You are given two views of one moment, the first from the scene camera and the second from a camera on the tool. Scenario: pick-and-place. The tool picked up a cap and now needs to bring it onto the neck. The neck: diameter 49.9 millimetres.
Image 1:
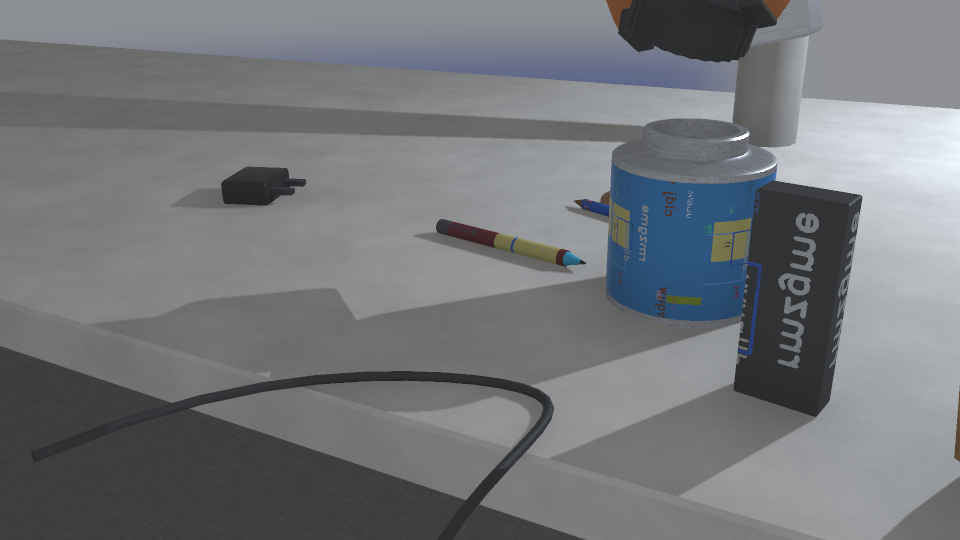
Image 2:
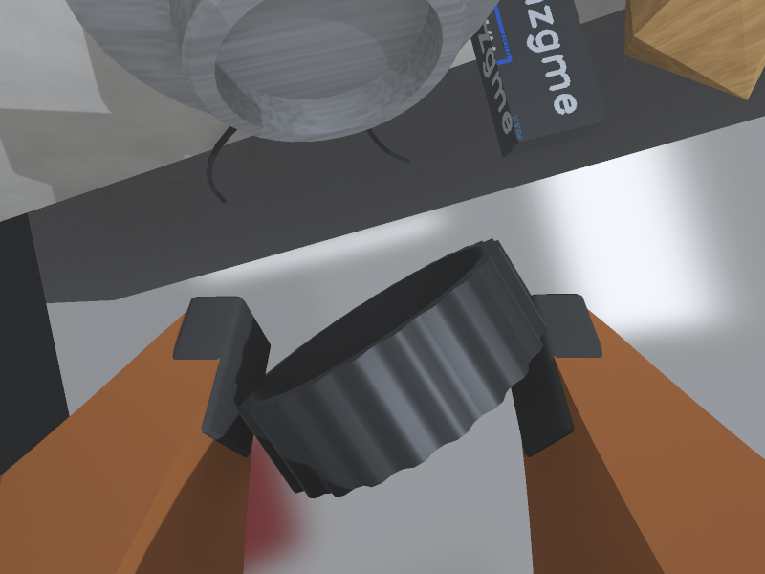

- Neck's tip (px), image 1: (695, 128)
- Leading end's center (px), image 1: (687, 33)
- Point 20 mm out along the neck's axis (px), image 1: (698, 86)
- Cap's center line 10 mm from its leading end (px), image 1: (694, 12)
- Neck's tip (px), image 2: (333, 77)
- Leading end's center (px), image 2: (367, 315)
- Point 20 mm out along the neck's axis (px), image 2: (359, 181)
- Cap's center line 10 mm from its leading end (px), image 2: (394, 357)
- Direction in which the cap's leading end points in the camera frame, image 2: [-0.53, -0.84, -0.08]
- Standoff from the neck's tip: 44.2 mm
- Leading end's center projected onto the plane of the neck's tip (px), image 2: (314, 103)
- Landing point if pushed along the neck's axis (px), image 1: (679, 129)
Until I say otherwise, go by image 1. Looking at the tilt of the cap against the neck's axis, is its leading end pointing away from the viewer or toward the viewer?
Away
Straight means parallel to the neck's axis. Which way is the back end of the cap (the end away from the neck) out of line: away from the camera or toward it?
Toward it
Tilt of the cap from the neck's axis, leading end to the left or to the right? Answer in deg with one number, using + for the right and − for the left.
-13.9
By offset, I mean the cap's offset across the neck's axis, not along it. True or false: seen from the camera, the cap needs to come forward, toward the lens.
False
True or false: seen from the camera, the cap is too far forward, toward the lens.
True
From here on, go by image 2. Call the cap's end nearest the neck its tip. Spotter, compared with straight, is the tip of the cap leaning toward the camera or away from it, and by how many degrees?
Toward the camera, 6.7°
